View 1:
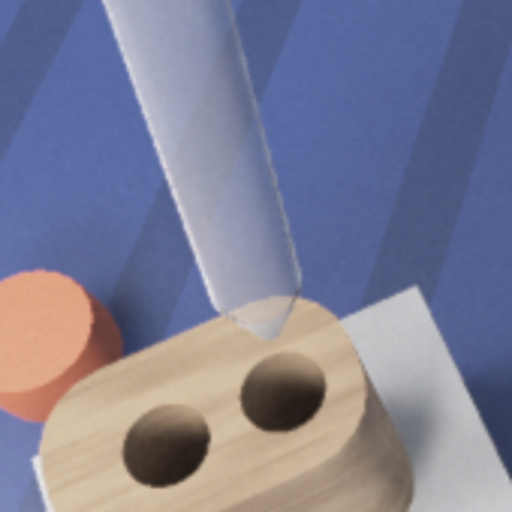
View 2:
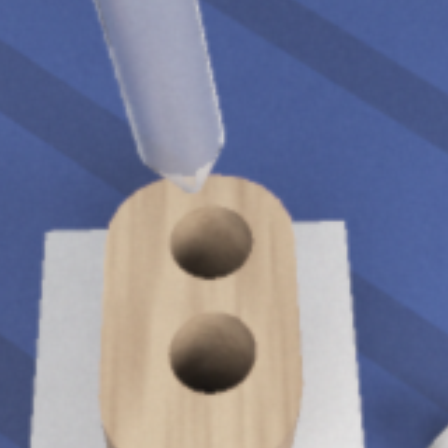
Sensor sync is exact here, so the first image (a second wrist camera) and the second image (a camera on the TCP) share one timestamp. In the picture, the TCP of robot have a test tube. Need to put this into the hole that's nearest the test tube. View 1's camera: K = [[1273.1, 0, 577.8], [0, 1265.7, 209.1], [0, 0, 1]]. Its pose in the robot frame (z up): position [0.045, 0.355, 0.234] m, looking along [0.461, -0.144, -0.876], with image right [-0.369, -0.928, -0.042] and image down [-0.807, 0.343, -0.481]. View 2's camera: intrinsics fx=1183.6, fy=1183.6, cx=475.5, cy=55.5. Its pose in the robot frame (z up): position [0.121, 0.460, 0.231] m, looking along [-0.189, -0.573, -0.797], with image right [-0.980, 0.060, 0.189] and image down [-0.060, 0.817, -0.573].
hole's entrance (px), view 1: x=283, y=391
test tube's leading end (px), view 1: x=270, y=331
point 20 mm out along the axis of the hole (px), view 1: x=245, y=337
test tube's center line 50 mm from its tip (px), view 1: x=189, y=69
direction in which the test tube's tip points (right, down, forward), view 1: [-0.02, 0.63, 0.77]
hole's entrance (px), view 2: x=211, y=242
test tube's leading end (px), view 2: x=192, y=185
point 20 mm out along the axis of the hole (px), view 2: x=213, y=178
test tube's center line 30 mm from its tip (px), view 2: x=157, y=45
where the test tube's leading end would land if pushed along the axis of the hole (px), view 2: x=192, y=227
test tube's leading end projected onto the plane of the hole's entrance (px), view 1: x=293, y=367

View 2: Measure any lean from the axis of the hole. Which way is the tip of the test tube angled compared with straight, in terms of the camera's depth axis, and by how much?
Toward the camera, 7°

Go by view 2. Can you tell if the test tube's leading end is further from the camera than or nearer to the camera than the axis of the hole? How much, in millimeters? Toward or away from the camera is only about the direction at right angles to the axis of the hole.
further, 2.6 mm

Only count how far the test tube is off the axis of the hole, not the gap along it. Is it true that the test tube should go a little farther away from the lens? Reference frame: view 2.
No

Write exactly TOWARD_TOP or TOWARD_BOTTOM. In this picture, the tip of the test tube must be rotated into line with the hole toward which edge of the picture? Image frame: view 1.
TOWARD_TOP

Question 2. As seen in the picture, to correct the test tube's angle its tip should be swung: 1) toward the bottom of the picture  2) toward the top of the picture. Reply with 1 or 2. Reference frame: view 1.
2
